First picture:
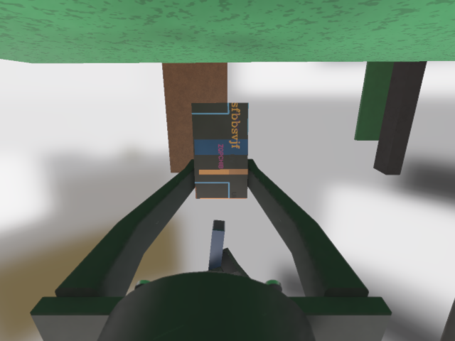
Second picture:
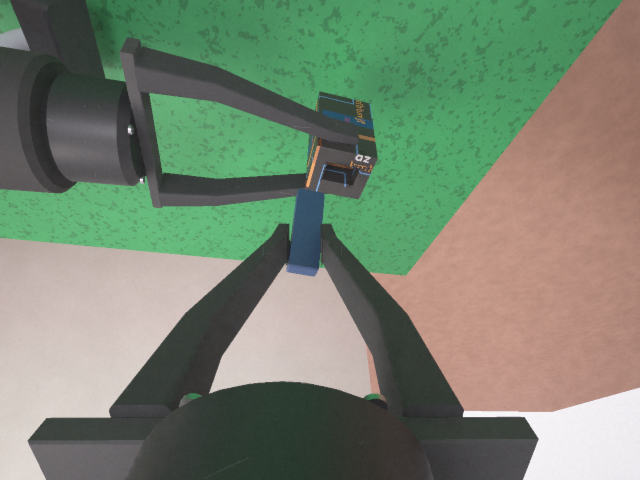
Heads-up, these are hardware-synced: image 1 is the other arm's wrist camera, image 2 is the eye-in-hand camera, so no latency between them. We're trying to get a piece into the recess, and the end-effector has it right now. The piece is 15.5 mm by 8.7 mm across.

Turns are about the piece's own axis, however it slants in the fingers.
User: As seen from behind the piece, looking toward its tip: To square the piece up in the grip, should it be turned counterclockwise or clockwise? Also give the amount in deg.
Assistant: Counterclockwise, 13°
